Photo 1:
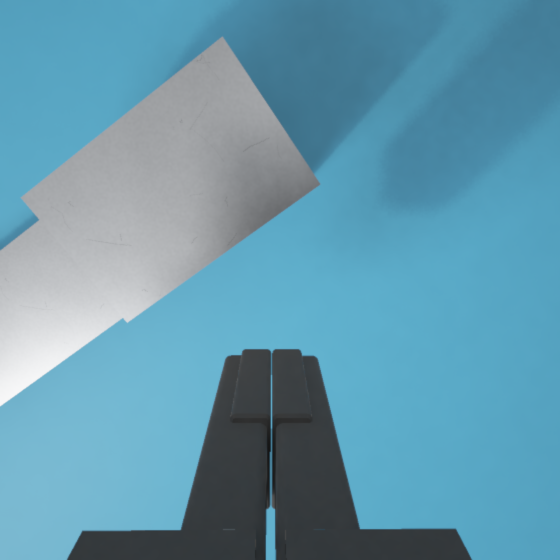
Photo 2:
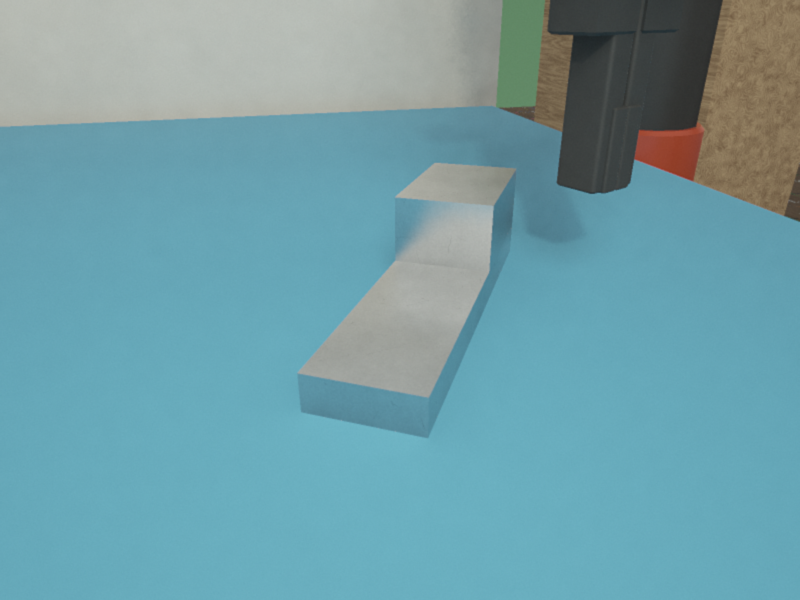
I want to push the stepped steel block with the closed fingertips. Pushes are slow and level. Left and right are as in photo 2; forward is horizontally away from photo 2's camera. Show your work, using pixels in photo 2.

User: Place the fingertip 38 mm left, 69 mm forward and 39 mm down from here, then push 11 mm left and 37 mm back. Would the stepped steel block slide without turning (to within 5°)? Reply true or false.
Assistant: Center of mass: (444, 256)
Path: (467, 225) to (452, 252)
Looking along the push, its line passes 3 mm right of the center of mass.
That leaves almost no lever to turn it.
Answer: true
